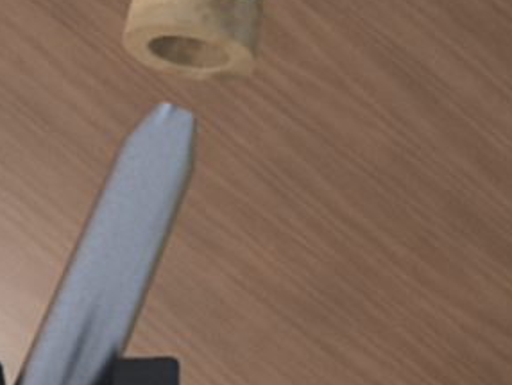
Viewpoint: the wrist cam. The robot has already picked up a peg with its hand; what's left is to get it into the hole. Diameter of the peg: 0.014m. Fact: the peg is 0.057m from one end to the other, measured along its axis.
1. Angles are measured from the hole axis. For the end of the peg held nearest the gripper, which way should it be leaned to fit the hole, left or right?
right
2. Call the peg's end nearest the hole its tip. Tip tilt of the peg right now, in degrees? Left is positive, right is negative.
-11°
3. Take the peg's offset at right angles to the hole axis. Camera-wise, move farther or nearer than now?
Farther
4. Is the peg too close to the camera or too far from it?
Too close
